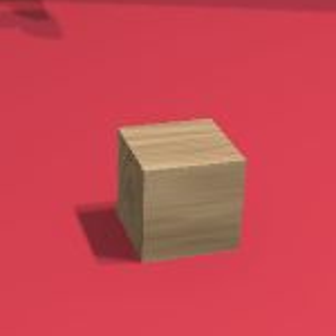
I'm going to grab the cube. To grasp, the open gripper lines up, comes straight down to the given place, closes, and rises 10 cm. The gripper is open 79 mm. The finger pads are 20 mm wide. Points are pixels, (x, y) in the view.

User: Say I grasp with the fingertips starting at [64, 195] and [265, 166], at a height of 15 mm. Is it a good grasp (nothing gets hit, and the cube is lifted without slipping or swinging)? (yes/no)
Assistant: yes
